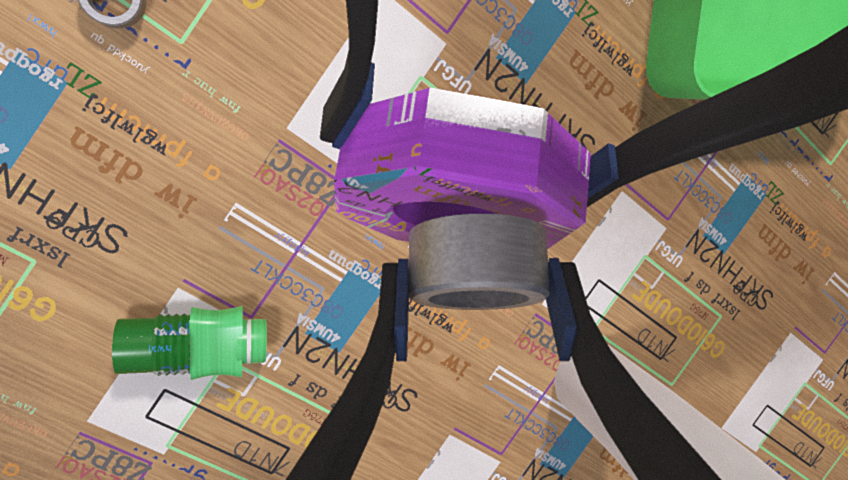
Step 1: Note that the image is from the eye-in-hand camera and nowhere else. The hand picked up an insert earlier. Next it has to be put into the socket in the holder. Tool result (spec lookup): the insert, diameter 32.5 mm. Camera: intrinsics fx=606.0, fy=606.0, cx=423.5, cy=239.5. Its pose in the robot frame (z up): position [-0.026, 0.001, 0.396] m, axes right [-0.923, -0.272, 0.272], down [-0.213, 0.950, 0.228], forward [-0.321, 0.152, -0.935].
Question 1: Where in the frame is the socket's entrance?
(451, 224)
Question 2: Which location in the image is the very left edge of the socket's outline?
(392, 217)
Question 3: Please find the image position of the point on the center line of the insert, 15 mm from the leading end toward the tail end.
(478, 297)
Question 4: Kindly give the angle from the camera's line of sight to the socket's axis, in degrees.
74°
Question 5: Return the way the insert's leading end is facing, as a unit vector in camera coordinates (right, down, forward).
[0.00, -0.96, 0.27]
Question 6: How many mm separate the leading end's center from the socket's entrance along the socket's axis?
7.7 mm
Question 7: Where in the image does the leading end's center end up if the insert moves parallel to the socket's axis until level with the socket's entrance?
(480, 204)
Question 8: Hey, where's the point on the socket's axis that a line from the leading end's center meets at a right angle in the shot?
(447, 251)
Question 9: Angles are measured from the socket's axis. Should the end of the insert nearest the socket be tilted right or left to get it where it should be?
right
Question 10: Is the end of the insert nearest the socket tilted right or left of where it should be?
left
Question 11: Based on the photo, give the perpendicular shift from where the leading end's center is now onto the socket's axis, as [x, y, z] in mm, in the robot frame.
[-1.6, 8.8, -19.4]
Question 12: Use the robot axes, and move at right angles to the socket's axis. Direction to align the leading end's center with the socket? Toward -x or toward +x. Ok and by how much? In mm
-x, 1.6 mm
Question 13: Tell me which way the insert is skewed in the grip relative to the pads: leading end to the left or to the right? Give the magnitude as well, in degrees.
0°
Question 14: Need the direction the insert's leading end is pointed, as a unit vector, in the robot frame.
[0.12, -0.88, -0.47]
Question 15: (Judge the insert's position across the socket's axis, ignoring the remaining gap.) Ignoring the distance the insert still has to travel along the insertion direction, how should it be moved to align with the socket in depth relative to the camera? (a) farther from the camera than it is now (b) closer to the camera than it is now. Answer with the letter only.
a
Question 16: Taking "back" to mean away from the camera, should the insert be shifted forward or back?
back
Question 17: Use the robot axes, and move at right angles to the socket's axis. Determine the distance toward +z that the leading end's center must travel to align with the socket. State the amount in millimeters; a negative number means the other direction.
-19.4
